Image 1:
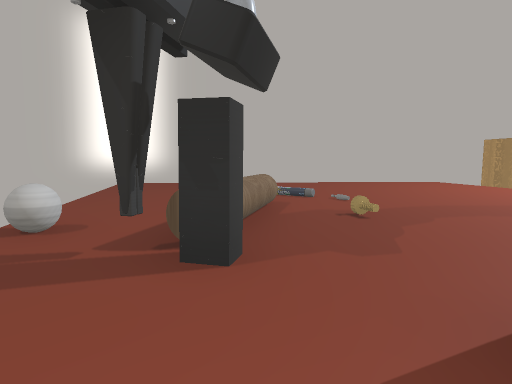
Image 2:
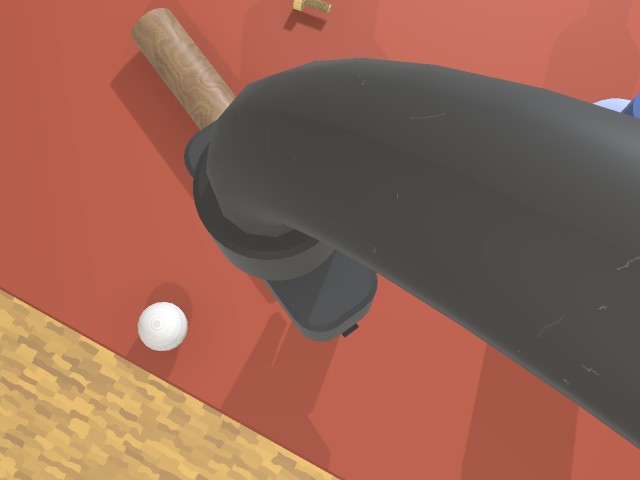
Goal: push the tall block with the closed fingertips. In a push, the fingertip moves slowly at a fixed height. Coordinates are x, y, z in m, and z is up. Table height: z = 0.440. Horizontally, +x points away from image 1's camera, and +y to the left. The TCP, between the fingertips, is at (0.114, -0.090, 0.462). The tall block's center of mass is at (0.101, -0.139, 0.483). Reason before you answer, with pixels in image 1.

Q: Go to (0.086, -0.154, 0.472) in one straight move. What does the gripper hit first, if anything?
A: Path of the gripper's tip: (131, 214) to (237, 204)
Height above the table: 0.022 m to 0.032 m
After 0.028 m, a finger hits the tall block at (188, 103).
Answer: The tall block
